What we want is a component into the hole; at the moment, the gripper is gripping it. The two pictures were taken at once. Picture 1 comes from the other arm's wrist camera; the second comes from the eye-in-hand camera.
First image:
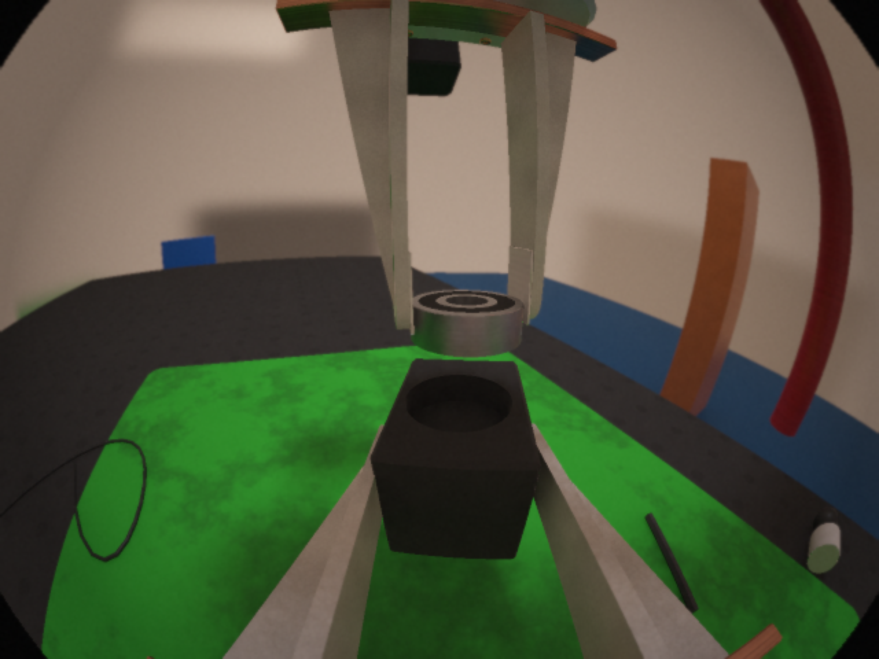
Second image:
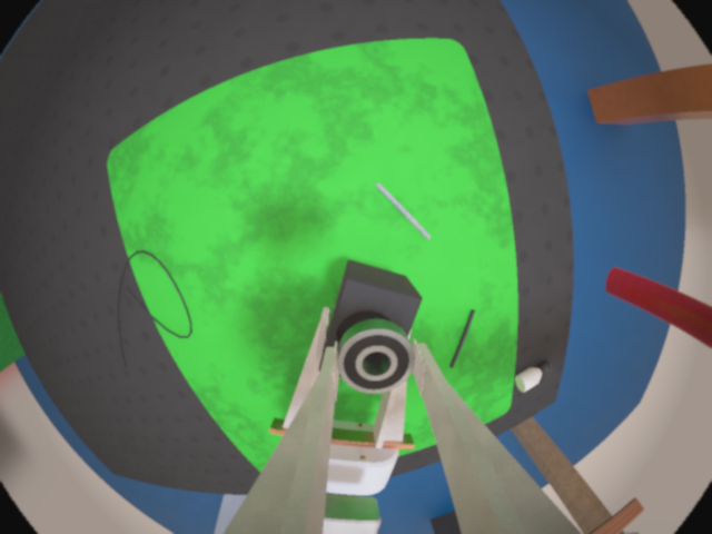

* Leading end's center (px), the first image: (465, 336)
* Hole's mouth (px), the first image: (458, 399)
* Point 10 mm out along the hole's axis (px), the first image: (459, 376)
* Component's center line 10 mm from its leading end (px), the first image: (466, 309)
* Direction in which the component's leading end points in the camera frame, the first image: [0.00, 0.95, 0.31]
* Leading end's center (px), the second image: (374, 351)
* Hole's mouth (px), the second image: (366, 339)
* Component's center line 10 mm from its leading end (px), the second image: (376, 360)
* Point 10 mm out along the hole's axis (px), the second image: (367, 347)
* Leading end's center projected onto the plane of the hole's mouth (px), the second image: (372, 332)
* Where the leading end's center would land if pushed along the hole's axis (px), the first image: (464, 391)
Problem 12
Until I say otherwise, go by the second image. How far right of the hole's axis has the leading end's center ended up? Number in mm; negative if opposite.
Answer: 4.0
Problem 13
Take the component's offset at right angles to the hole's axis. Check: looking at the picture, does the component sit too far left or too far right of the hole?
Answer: Too far right
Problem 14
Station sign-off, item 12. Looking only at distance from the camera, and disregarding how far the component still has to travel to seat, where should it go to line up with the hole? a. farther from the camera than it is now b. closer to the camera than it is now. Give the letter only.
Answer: a
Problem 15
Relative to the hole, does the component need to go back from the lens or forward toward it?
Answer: Back from the lens, 4.6 mm.
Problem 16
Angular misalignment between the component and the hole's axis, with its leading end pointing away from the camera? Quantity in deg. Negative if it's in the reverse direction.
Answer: 1
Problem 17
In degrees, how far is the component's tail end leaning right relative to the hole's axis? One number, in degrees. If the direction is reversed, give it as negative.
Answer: 1
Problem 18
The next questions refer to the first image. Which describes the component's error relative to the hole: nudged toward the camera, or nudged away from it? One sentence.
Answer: It's nudged away from the camera.
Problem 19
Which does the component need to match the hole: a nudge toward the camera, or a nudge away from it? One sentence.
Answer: It needs a nudge toward the camera.
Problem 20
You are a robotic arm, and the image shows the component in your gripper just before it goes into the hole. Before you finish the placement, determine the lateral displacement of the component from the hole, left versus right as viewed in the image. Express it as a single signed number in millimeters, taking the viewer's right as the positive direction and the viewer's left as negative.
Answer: +2.2 mm
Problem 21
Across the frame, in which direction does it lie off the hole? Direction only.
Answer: right
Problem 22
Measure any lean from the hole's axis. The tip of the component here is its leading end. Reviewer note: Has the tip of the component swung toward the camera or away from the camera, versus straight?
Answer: The tip has swung 2° toward the camera.
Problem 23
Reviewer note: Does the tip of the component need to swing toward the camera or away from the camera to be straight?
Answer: The tip needs to swing 2° away from the camera.
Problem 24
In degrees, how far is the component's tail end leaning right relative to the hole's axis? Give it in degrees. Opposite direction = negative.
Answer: 1
